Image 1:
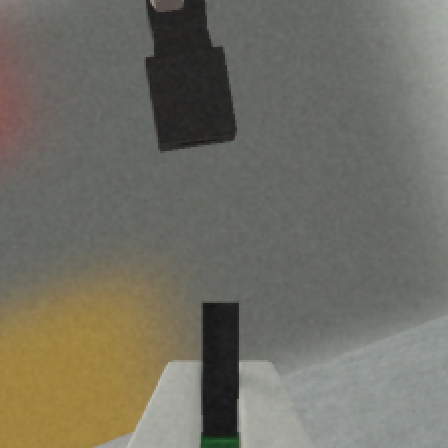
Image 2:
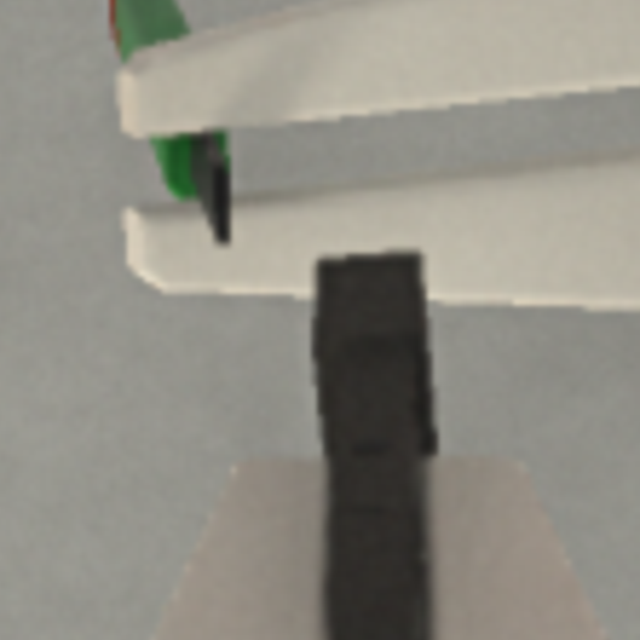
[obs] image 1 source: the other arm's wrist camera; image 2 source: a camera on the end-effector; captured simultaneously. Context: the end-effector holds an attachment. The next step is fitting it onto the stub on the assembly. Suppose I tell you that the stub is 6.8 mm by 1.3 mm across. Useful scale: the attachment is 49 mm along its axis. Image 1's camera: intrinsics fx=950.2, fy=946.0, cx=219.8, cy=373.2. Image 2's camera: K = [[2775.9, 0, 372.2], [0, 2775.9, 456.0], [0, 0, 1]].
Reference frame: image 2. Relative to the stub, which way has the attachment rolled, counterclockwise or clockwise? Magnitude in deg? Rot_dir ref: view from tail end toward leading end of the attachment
counterclockwise, 5°

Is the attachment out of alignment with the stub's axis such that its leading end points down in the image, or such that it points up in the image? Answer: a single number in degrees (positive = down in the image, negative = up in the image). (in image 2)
-9

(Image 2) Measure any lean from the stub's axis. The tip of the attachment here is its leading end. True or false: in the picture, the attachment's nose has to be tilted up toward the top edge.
False

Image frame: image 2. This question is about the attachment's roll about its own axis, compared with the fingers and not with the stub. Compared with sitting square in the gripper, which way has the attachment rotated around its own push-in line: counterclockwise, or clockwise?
It has rotated counterclockwise, by 5 degrees.

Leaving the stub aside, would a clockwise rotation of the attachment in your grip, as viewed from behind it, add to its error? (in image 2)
No

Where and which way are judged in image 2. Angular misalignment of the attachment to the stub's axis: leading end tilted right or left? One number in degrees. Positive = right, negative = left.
8

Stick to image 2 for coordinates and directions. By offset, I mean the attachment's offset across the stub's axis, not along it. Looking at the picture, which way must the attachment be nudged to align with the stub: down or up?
Up

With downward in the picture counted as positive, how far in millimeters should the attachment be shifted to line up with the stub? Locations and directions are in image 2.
-3.8 mm
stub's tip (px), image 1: (220, 302)
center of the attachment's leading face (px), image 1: (197, 142)
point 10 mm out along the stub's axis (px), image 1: (220, 248)
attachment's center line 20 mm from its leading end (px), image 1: (178, 25)
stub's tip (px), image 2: (222, 204)
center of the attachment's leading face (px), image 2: (376, 335)
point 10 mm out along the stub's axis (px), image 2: (234, 232)
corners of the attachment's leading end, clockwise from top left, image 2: (314, 256), (422, 247), (436, 411), (331, 419)
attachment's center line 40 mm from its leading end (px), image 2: (377, 610)
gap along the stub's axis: 28.4 mm
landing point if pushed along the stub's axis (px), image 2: (326, 245)
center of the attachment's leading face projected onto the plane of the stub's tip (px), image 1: (198, 307)
